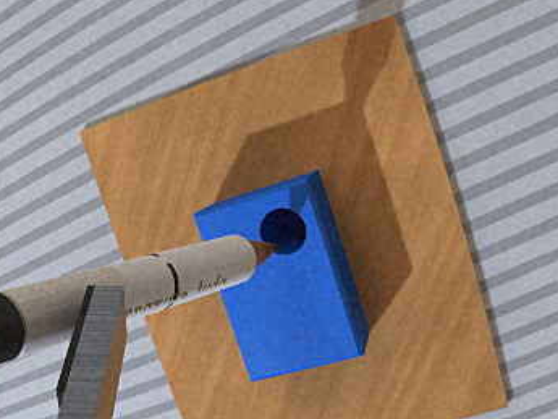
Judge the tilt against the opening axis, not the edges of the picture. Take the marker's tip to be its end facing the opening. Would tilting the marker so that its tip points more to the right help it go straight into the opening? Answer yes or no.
no
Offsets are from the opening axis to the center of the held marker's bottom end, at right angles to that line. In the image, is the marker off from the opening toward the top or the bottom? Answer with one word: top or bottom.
bottom
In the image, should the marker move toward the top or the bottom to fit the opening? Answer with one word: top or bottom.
top
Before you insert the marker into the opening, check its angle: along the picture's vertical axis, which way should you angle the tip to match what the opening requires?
Up
